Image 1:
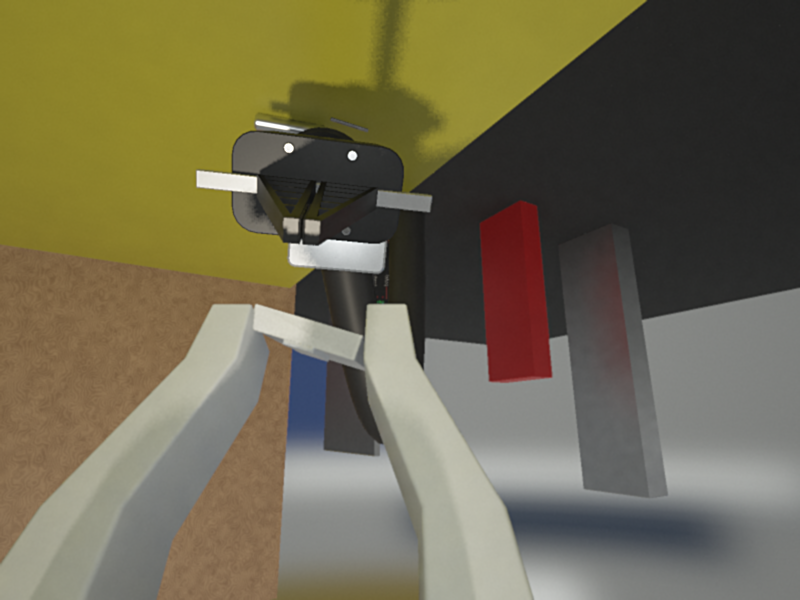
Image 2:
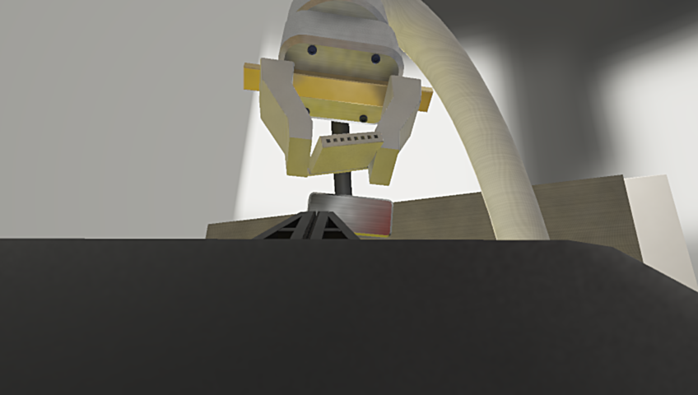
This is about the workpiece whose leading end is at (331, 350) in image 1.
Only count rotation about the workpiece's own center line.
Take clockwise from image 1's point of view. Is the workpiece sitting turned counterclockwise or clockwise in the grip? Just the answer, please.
Clockwise
